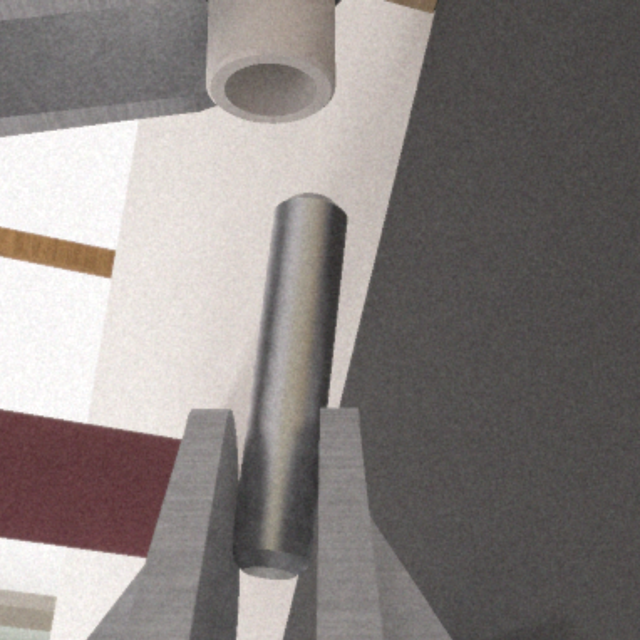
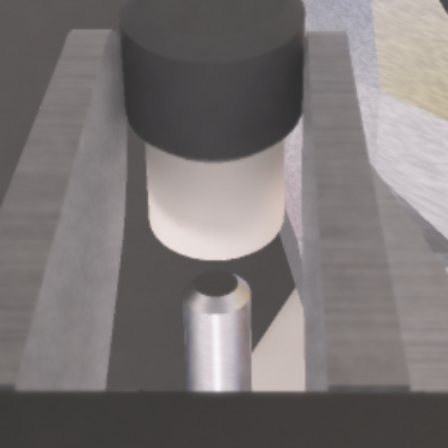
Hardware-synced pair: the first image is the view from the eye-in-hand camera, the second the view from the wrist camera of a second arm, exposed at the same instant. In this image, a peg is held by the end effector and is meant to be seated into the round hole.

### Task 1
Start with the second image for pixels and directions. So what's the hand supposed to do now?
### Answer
Swing the peg's tail end 6° farther from the camera, pivoting on its tip. Shift the peg 4.0 mm closer to the camera. Then push it straight in.
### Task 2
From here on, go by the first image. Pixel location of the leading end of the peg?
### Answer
(312, 204)
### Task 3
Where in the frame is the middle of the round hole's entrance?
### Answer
(270, 90)
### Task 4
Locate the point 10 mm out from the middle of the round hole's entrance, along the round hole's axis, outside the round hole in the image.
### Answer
(269, 182)
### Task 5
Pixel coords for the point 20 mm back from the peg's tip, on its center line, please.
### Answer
(288, 405)
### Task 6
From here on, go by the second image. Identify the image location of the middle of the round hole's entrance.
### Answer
(216, 217)
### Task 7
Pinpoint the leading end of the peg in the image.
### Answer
(216, 283)
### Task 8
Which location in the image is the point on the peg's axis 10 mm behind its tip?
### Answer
(218, 360)
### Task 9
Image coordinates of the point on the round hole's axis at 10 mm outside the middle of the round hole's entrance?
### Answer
(218, 295)
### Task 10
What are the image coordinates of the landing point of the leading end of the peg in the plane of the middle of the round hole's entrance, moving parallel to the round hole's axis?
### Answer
(214, 190)
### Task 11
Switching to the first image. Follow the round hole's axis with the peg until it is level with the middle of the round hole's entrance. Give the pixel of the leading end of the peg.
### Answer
(312, 92)
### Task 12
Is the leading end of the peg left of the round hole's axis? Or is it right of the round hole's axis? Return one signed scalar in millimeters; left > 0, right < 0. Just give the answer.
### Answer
-4.0
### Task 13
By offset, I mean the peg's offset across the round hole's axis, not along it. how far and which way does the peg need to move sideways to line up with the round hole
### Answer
4.0 mm left
